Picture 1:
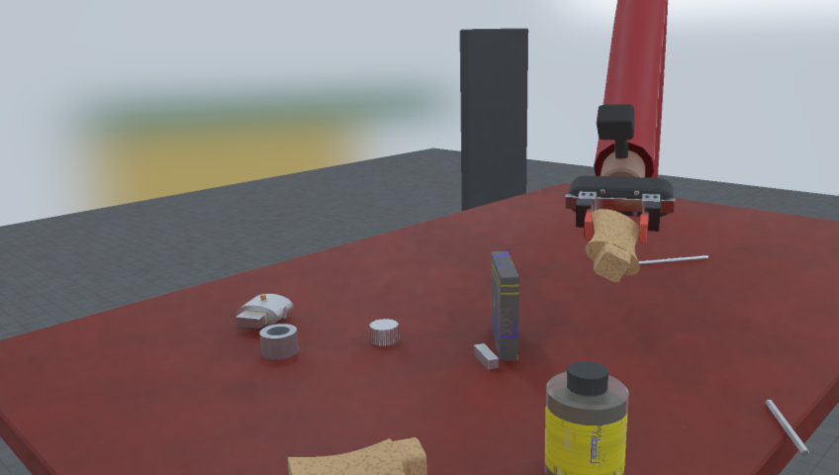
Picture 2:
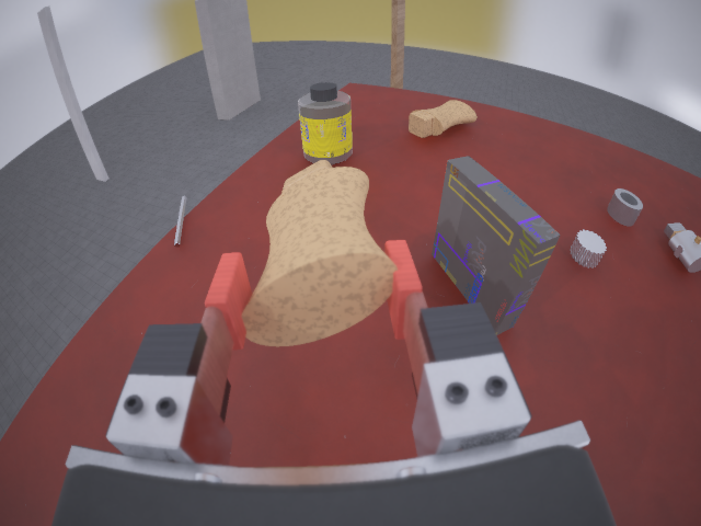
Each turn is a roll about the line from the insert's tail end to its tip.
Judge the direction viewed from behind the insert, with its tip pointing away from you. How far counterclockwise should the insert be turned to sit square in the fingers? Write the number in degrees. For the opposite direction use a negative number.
-26

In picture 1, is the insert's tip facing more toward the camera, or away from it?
Toward

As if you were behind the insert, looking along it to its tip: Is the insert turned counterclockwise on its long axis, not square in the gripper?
Yes

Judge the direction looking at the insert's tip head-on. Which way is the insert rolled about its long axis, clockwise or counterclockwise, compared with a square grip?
Clockwise

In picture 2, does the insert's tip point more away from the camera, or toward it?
Away
